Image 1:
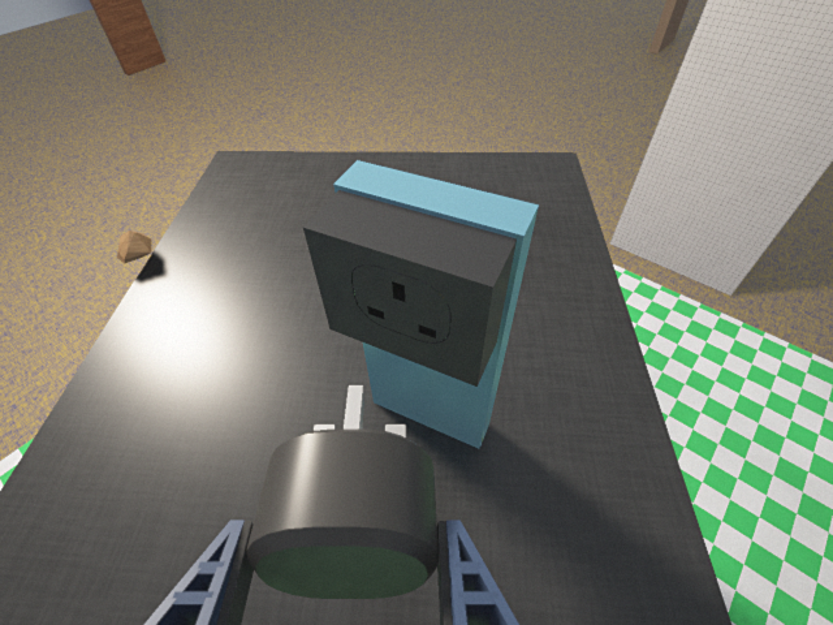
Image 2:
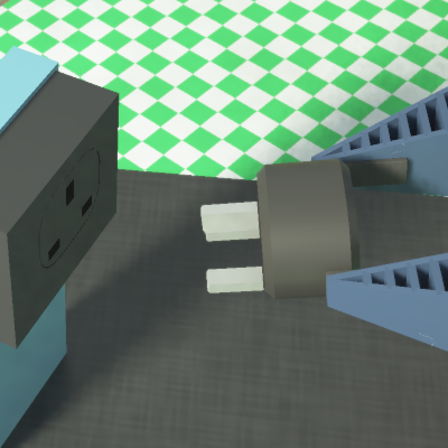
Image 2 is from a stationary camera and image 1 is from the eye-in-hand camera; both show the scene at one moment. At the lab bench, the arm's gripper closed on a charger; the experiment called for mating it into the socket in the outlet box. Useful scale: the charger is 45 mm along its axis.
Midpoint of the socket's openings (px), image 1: (399,305)
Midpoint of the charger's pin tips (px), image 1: (358,408)
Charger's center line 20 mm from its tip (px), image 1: (352,470)
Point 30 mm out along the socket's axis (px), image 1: (358,368)
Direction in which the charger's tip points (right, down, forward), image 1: [0.00, -0.64, 0.77]
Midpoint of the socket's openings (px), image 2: (70,208)
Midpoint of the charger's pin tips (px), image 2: (204,235)
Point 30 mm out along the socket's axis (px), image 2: (152,242)
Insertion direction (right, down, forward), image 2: [-0.84, -0.36, 0.40]
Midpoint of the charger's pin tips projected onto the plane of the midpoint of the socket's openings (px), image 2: (82,186)
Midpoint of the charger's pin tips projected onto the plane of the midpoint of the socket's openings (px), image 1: (420,307)
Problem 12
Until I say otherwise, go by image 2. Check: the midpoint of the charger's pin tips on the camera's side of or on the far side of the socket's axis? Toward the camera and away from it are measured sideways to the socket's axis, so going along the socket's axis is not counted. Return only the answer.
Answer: Far side
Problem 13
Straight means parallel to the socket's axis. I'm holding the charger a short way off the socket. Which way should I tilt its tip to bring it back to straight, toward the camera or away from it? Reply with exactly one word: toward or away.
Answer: away
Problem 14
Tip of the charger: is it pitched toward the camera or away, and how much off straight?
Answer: Toward, 10°
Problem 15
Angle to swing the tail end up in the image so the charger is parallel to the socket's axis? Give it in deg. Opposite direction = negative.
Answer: -26
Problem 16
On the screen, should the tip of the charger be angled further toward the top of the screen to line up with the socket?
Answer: Yes
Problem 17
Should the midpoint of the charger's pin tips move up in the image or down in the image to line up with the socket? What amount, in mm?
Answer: 8 mm down
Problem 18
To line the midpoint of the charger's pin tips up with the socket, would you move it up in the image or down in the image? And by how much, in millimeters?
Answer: 8 mm down
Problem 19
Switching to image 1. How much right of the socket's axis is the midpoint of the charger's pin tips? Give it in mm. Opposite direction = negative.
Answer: +7
